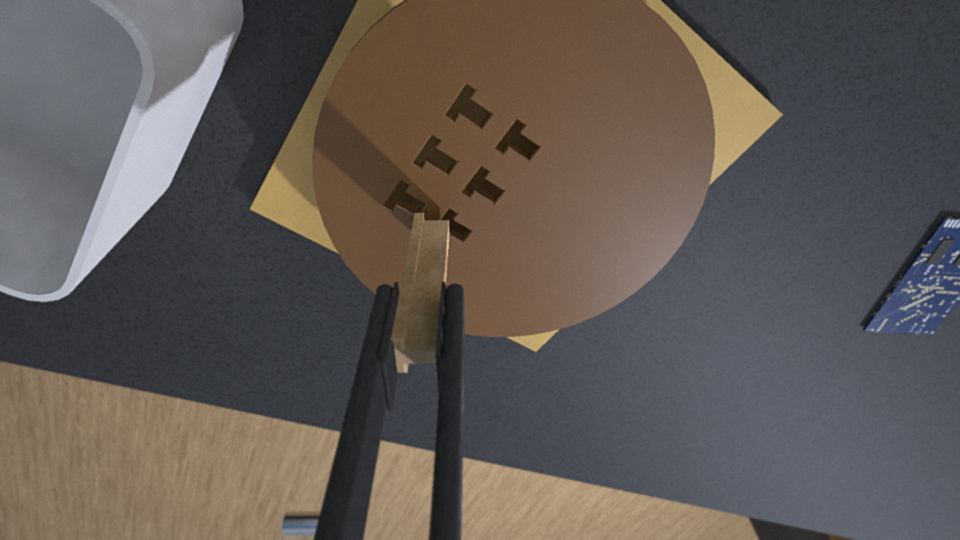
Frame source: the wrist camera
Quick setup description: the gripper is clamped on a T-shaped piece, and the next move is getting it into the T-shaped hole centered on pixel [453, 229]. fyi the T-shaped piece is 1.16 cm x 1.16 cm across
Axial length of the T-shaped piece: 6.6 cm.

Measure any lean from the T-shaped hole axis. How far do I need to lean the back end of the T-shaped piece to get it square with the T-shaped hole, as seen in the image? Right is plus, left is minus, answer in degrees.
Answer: 2°

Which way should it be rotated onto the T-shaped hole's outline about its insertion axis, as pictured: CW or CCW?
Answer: CW

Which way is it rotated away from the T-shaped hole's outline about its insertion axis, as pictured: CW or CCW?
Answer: CCW

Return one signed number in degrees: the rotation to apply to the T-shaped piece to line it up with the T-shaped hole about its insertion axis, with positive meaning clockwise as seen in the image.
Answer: 36

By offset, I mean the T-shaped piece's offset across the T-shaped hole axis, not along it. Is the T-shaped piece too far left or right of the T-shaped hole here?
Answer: left

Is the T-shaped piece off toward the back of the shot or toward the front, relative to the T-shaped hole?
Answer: Toward the front

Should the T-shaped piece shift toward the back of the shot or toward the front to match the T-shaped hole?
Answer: Toward the back

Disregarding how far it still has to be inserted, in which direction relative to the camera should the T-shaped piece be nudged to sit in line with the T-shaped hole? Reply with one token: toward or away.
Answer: away
